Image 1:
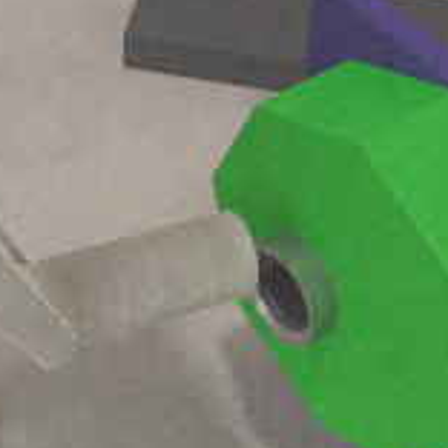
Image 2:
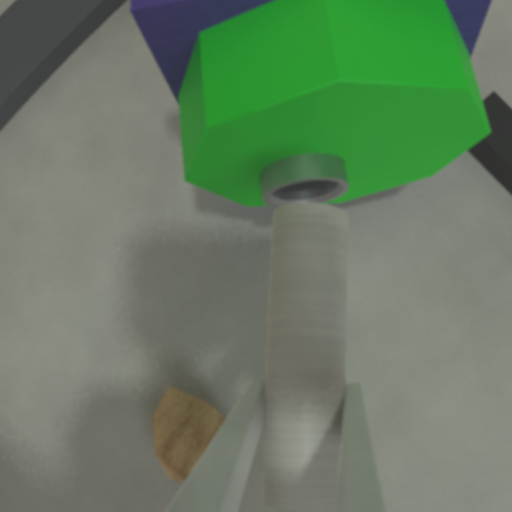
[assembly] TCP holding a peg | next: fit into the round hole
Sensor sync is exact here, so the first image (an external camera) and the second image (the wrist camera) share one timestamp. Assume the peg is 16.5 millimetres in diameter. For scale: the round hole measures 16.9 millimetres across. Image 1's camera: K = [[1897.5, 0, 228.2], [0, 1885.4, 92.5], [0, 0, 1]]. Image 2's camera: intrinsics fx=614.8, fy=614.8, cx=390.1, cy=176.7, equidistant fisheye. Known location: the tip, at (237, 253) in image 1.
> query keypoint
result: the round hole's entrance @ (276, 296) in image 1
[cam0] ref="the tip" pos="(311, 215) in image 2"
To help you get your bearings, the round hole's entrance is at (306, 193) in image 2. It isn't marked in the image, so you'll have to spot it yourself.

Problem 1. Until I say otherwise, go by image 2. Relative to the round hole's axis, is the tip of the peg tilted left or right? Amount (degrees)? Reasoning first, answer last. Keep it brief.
Tip at (311, 215)
50 mm back along its center line: (304, 449)
If it were straight, that would be at (353, 445)
The difference has a component of 48.6 px left
At about 4.92 px/mm, that's 48.6 / 4.92 = 9.9 mm
Its tail end leans asin(9.9 / 50) = 11° that way, so its tip points right
So: 11° right
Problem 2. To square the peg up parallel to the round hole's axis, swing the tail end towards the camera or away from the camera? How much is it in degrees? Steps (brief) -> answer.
If it were straight, the peg would be seen about 74° from end-on
It's seen about 71° from end-on
Its tail end leans 74 - 71 = 3° towards the camera, so its tip points away from the camera
So: 3° away
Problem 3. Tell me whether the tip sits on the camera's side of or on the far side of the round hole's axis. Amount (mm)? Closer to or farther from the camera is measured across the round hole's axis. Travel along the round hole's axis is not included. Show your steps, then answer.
Image 2: tip at (311, 215), round hole at (306, 193)
Image 1: tip at (237, 253), round hole at (276, 296)
Let g be the gap along the axis, d the offset away from image 2's camera, and s the offset to the right in image 2
s ≈ 0.3 mm
In image 2 it looks 4.9 mm out along the axis: 0.95 g + 0.31 d = 4.9
In image 1 it looks -10.4 mm across the axis (down is positive): 0.56 d + 0.83 s = -10.4
Solving: g = 11.4 mm, d = -19.0 mm
So: 19.0 mm to the camera's side
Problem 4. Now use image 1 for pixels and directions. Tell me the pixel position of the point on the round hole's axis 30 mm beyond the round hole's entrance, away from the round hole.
(152, 363)
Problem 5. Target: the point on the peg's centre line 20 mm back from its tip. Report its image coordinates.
(139, 280)
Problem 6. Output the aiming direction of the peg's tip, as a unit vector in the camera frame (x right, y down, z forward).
[0.89, -0.21, 0.41]
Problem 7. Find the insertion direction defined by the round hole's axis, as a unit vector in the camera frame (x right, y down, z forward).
[0.79, -0.37, 0.50]
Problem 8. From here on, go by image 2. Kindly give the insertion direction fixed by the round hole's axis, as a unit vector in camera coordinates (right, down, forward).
[-0.20, -0.93, 0.31]
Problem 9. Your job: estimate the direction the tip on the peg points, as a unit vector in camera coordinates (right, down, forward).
[0.00, -0.92, 0.39]
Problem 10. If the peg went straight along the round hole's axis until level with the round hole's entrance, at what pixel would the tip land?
(303, 167)
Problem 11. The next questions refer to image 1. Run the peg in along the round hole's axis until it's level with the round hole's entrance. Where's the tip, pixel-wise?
(285, 228)
